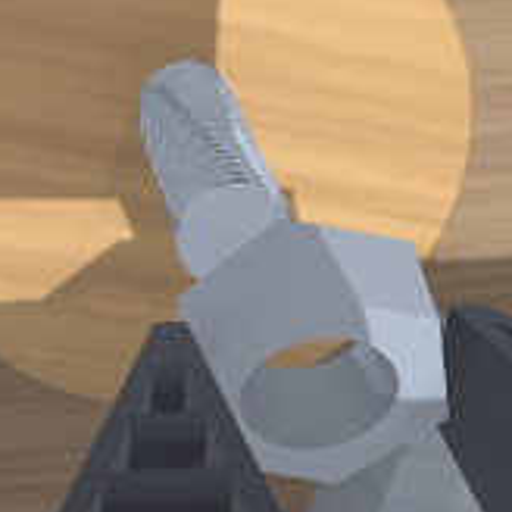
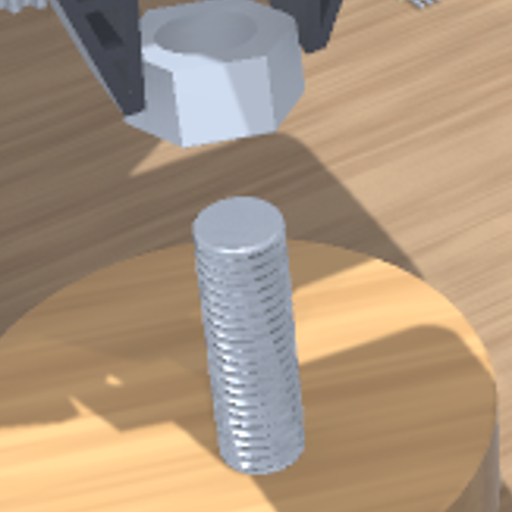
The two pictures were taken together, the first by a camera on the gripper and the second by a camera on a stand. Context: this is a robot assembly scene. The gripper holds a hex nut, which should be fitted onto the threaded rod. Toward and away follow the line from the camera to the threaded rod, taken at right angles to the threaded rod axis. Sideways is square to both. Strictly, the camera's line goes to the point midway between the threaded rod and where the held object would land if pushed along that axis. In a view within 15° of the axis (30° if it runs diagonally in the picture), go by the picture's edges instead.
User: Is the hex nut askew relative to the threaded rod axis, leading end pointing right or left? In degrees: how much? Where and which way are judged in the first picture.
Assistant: 6° right

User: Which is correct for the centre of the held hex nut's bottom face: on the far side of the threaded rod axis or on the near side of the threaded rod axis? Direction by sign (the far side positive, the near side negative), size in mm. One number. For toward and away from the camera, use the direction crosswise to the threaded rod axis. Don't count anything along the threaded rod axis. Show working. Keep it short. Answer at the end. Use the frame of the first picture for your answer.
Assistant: The first picture: leading end at (299, 316), threaded rod at (234, 237)
The second picture: leading end at (216, 107), threaded rod at (237, 222)
Let g be the gap along the axis, d the offset away from the first picture's camera, and s the offset to the right in the first picture
s ≈ 3.6 mm
In the first picture it looks 11.5 mm out along the axis: 0.48 g + 0.88 d - 0.02 s = 11.5
In the second picture it looks 19.1 mm out along the axis: 0.79 g + 0.44 d - 0.43 s = 19.1
Solving: g = 27.0 mm, d = -1.6 mm
Answer: -1.6

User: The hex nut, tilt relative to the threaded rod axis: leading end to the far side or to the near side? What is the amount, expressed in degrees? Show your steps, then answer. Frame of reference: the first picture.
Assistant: If it were straight, the hex nut would be seen about 33° from end-on
It's seen about 41° from end-on
Its tail end leans 41 - 33 = 8° to the far side, so its leading end points to the near side
Answer: 8° to the near side

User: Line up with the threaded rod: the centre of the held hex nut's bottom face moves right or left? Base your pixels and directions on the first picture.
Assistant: Left
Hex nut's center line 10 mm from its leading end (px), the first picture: (312, 374)
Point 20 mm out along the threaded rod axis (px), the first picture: (262, 309)
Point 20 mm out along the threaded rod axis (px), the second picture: (227, 128)
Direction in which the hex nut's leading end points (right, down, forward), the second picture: [0.04, 0.89, 0.45]
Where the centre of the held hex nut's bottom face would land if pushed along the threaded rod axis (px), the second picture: (230, 236)
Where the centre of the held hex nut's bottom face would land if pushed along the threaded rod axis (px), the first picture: (256, 217)

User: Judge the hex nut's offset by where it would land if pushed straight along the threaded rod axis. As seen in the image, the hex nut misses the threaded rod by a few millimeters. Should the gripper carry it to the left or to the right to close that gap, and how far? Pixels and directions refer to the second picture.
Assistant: To the right, 1.5 mm

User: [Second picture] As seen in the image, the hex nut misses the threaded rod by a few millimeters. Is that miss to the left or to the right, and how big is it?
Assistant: To the left, 1.5 mm
